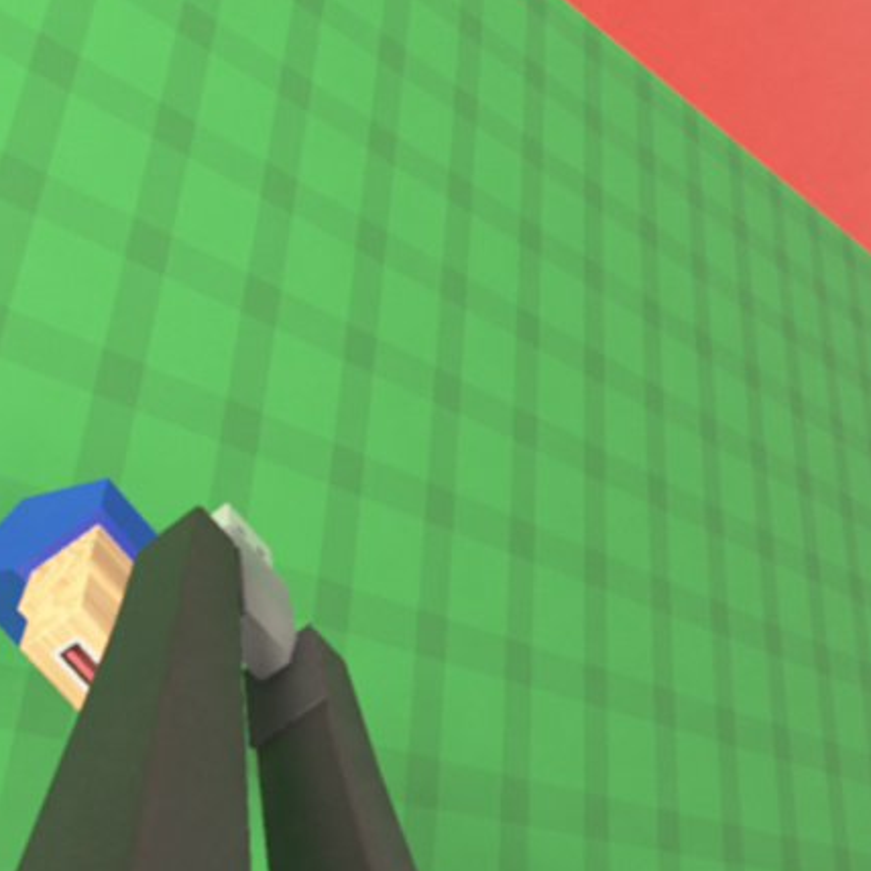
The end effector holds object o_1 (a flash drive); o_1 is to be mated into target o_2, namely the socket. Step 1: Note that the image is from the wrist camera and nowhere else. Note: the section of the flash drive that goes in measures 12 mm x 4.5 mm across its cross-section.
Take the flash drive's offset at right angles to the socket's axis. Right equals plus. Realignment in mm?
-25.5 mm
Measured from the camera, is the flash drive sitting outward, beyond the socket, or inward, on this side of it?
Inward
